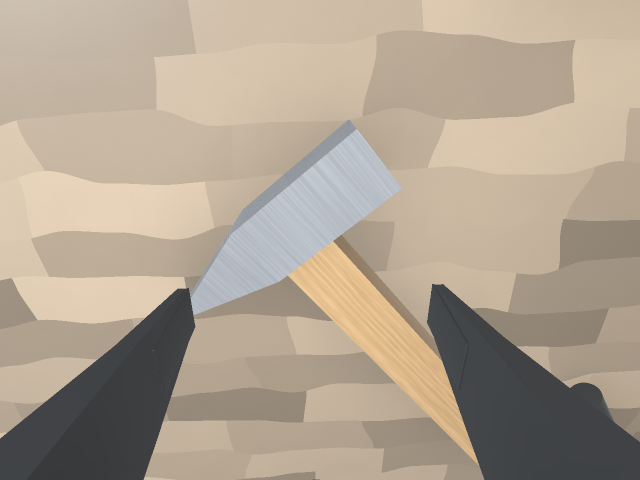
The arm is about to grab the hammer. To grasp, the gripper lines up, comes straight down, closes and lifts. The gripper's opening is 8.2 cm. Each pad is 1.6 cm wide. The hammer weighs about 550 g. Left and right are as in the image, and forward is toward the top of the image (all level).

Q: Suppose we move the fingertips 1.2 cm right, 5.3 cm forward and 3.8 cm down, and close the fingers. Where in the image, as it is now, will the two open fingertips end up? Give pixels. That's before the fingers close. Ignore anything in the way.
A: (233, 133) and (447, 131)

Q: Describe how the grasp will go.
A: It slips out as the fingers close.

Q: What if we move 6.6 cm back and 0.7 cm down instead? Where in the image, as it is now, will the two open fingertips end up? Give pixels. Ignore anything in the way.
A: (217, 427) and (407, 422)

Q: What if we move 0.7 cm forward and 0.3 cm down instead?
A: (191, 286) and (429, 282)

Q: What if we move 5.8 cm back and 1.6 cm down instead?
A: (220, 397) and (403, 393)
